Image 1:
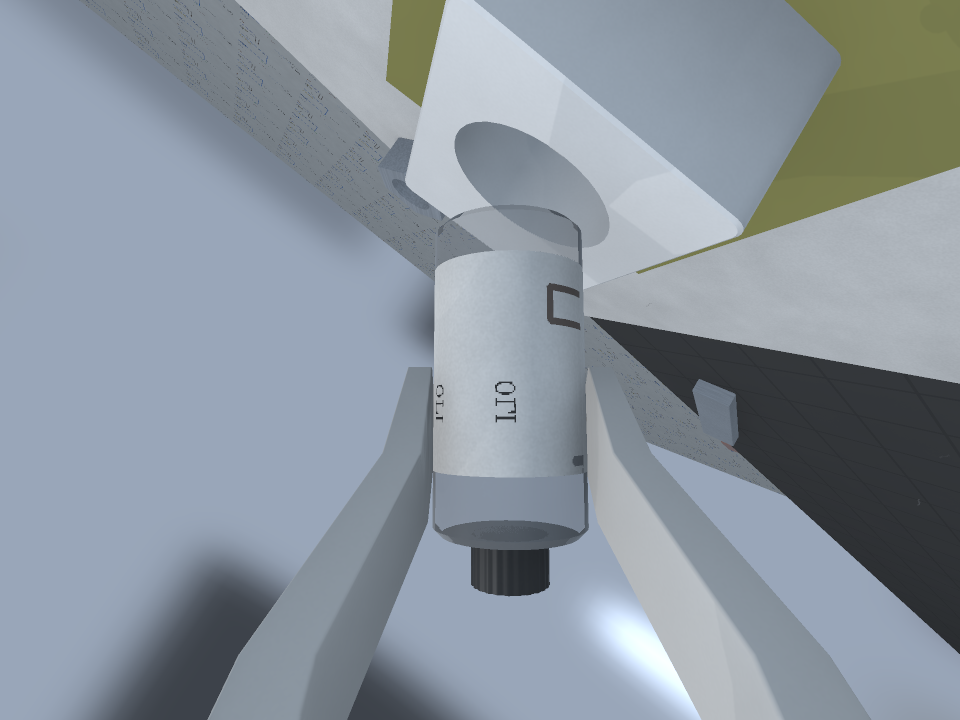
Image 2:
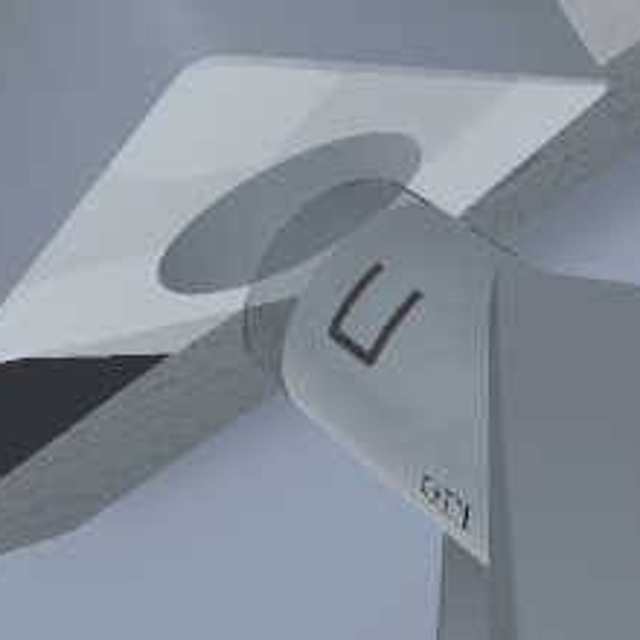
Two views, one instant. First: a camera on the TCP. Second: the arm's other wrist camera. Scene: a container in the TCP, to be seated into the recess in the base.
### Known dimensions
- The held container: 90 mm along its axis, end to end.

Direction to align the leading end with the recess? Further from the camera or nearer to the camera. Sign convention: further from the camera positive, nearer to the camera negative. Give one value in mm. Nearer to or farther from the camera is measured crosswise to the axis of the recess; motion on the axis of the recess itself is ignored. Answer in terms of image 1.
0.4

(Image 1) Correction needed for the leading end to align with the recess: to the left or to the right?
Left

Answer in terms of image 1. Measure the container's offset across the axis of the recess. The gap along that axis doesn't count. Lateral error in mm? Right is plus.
1.2 mm

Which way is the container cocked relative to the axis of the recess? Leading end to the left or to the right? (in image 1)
Left

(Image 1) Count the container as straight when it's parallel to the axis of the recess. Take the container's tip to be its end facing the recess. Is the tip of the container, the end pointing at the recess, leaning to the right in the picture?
No

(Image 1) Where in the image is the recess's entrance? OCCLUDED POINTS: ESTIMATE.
[529, 191]

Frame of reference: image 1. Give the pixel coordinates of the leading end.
[507, 231]

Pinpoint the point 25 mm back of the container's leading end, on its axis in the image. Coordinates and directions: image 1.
[508, 323]

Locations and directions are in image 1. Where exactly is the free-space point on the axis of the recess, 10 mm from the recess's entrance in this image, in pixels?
[509, 220]

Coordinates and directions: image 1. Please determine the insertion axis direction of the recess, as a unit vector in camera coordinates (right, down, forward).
[0.54, -0.83, 0.13]

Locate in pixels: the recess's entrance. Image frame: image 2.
[295, 218]

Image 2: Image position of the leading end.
[334, 281]

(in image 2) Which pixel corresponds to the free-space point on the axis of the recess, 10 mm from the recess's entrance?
[324, 269]

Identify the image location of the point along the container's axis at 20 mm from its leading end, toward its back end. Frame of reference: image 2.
[417, 341]

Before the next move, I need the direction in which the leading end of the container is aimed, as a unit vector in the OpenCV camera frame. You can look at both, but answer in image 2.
[-0.72, -0.50, 0.48]

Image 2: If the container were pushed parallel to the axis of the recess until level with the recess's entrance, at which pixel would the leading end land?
[297, 215]

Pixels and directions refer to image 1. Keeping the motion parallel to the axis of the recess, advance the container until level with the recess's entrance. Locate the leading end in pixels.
[533, 193]
